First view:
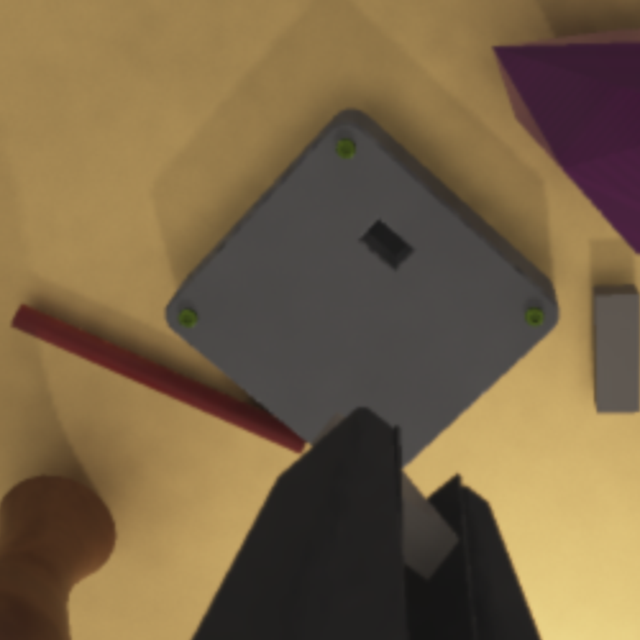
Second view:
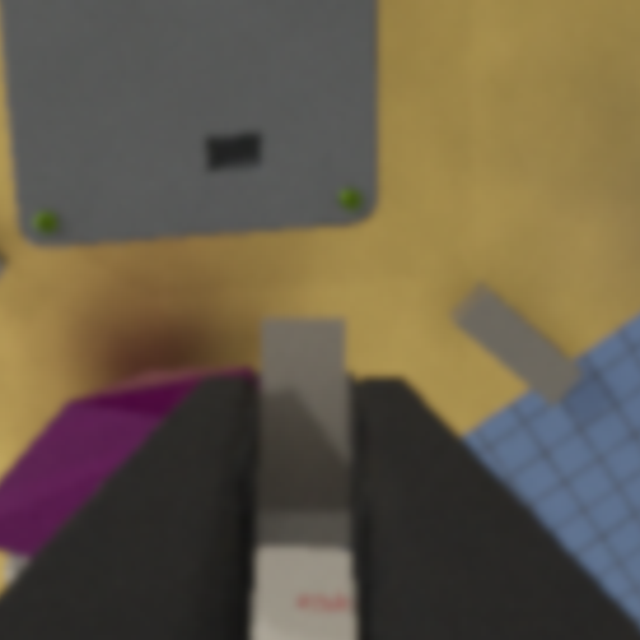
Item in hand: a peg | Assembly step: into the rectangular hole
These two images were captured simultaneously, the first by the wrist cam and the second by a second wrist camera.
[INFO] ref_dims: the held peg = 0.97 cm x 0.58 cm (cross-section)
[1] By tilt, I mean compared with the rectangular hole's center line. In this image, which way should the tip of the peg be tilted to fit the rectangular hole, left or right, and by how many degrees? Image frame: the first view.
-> Right, 18 degrees
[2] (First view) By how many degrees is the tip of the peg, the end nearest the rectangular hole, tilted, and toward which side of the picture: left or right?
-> 18° to the left
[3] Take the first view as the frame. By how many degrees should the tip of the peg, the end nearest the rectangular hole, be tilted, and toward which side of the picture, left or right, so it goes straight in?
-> 18° to the right
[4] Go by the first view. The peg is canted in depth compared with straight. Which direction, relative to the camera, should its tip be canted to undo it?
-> Toward the camera
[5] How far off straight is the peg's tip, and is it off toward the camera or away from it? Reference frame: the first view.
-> 13°, away from the camera
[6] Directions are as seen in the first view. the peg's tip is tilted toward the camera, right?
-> no
